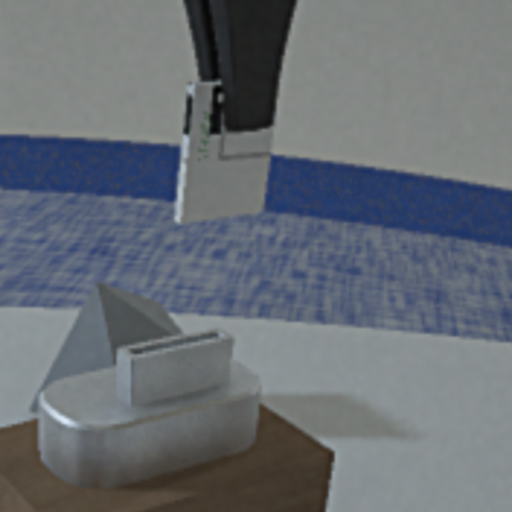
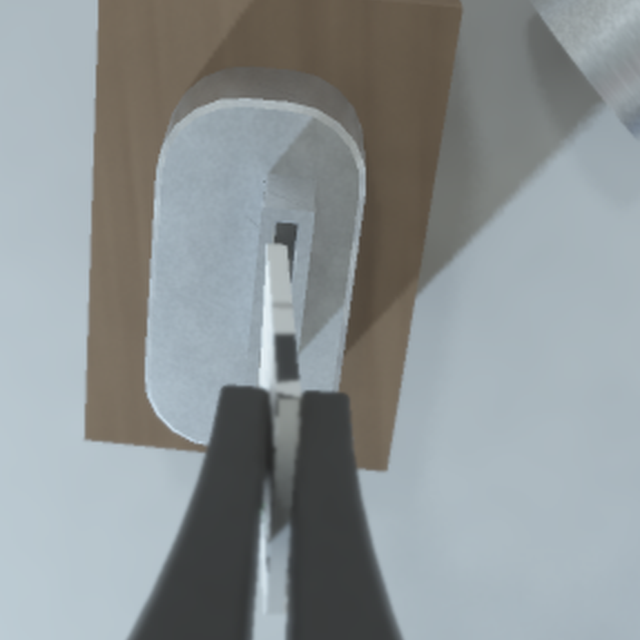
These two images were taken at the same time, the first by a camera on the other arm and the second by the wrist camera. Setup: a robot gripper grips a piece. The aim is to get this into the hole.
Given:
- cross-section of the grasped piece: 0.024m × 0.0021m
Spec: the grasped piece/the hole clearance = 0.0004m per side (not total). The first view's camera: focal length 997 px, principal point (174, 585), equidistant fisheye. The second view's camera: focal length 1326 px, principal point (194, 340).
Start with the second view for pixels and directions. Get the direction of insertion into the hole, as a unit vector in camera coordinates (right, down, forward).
[0.09, -0.47, 0.88]
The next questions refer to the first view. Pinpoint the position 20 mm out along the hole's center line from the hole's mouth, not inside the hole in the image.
(181, 261)
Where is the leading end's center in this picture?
(219, 216)
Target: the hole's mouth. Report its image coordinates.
(176, 342)
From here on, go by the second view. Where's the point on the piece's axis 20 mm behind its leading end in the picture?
(277, 439)
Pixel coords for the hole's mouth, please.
(277, 308)
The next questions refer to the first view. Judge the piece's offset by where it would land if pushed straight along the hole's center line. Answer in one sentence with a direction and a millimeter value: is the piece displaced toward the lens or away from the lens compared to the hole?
It is displaced 6.7 mm away from the lens.
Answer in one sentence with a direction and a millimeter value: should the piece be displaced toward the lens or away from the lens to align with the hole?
It should be displaced 6.7 mm toward the lens.
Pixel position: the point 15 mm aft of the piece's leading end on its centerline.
(227, 154)
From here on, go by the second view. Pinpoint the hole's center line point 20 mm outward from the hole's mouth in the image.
(272, 382)
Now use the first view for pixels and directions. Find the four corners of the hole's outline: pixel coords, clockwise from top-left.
(128, 349), (216, 331), (223, 335), (135, 354)
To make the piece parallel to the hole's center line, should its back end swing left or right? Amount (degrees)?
2 degrees left
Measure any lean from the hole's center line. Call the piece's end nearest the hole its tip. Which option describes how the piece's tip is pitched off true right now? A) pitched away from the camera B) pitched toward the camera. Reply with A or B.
A
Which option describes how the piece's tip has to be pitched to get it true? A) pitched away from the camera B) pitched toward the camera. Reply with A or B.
B
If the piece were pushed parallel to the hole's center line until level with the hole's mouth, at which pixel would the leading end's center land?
(211, 333)
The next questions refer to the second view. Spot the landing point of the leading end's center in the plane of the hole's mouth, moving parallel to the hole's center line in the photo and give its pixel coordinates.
(279, 237)
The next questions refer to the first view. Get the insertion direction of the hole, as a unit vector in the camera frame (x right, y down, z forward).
[-0.05, 0.80, 0.59]
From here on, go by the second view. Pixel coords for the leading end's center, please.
(271, 342)
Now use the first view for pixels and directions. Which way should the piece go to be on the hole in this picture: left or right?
left
